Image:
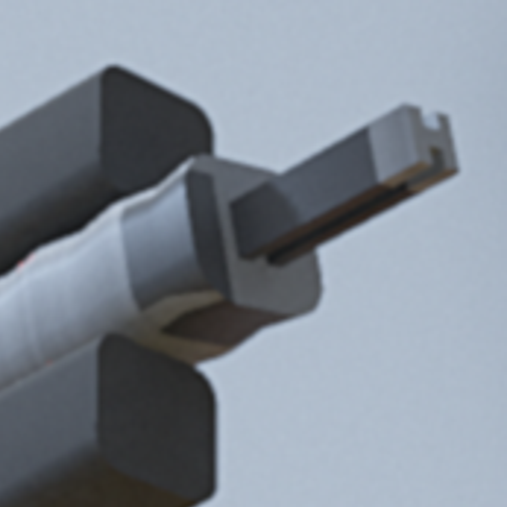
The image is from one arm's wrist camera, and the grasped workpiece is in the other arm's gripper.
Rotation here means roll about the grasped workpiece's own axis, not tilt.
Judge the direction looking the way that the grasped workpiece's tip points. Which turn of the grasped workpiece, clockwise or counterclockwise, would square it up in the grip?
counterclockwise

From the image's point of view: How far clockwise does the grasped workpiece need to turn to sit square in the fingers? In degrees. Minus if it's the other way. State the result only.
12
